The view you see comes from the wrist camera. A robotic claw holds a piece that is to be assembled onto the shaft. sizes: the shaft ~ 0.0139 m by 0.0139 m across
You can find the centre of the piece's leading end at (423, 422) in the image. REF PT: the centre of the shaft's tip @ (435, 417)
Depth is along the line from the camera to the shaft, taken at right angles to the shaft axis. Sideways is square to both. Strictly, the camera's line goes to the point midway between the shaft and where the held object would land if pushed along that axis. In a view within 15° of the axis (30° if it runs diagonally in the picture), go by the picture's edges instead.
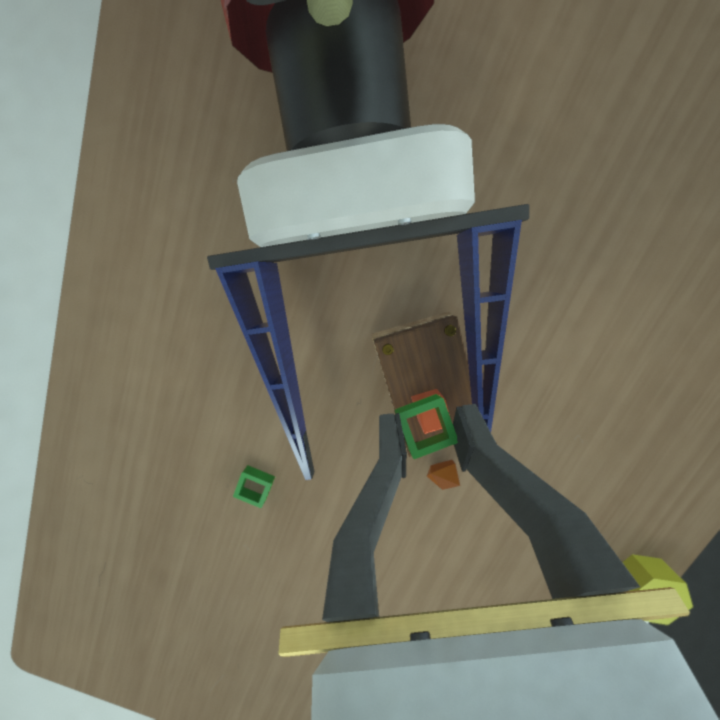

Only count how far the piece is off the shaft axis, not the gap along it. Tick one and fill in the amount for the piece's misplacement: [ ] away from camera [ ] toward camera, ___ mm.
Toward camera, 5.4 mm
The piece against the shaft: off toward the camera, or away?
toward the camera
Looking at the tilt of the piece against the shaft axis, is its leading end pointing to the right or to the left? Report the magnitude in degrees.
left, 5.8°
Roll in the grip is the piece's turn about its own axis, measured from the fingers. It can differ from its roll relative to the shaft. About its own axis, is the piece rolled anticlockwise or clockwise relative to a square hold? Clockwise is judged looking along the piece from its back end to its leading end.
anticlockwise
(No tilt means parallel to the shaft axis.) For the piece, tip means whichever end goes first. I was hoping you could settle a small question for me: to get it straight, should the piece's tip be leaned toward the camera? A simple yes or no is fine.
Yes
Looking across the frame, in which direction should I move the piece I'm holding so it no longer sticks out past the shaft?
To the right.
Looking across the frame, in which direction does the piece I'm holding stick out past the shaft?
To the left.
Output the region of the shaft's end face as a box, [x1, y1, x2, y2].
[419, 402, 450, 432]
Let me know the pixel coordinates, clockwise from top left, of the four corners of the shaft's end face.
(419, 409), (444, 402), (450, 425), (426, 432)
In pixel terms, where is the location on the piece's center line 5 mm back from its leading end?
(426, 426)
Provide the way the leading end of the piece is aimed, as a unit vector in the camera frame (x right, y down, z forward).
[-0.05, -0.05, 1.00]
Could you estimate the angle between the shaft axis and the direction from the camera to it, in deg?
27.7°
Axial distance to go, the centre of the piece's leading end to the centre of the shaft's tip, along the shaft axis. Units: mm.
9.3 mm
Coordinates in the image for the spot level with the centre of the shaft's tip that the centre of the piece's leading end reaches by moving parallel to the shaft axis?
(418, 414)
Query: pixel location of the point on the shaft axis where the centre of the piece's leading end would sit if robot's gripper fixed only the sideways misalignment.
(440, 426)
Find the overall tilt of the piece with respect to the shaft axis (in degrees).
8.6°
